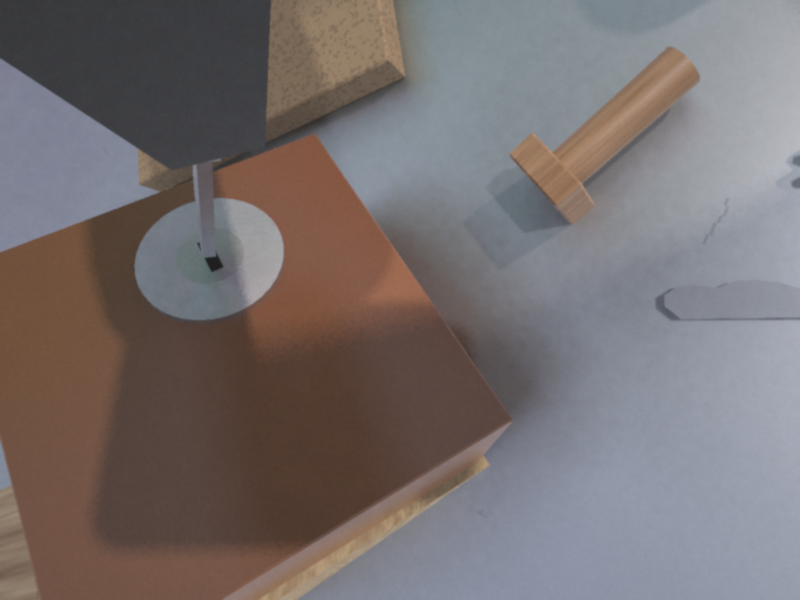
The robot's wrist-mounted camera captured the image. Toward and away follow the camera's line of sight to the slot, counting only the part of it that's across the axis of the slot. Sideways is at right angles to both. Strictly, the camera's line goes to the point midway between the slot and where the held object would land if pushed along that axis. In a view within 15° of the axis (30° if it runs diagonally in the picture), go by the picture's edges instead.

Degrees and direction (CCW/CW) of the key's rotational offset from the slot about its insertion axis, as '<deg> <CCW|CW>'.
12 CW
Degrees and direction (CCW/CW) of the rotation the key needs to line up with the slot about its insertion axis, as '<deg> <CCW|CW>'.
12 CCW
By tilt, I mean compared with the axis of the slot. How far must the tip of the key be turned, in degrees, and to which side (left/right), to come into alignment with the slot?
11 degrees, right
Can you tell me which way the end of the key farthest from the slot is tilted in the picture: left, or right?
Right
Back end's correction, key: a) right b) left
b
